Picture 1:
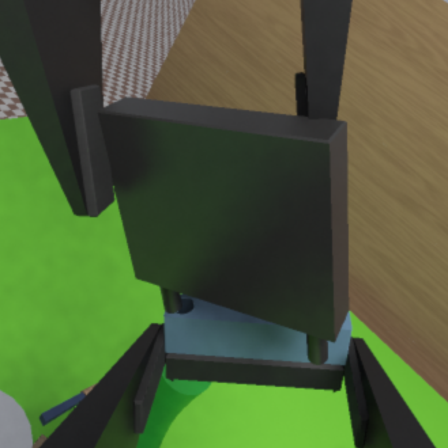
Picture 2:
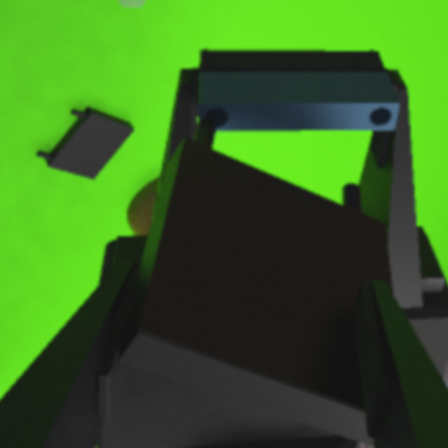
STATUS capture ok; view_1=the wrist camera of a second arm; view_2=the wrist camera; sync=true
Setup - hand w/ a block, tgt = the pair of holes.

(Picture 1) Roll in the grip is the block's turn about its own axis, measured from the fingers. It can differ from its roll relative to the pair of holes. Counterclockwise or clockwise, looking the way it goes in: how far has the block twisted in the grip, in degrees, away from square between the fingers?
clockwise, 24 degrees

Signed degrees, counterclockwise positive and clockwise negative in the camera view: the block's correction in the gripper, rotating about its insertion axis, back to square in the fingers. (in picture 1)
24°

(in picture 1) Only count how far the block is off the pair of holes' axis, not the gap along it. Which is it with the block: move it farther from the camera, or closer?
Move it farther from the camera, 9.7 mm.

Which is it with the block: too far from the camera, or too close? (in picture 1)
Too close to the camera, 9.7 mm.

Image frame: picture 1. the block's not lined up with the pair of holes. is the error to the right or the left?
to the left

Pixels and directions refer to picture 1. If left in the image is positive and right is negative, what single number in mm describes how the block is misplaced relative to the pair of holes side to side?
+4.2 mm

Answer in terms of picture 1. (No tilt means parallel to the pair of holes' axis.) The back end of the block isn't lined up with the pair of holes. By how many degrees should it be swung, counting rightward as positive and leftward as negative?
+8°

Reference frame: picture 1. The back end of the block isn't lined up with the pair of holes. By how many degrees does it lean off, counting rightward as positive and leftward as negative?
-8°

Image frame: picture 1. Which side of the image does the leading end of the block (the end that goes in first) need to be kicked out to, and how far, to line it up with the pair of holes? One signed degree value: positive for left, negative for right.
8°

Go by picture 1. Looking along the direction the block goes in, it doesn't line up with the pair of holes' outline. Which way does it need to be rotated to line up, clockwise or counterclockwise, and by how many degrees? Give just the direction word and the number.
counterclockwise 24
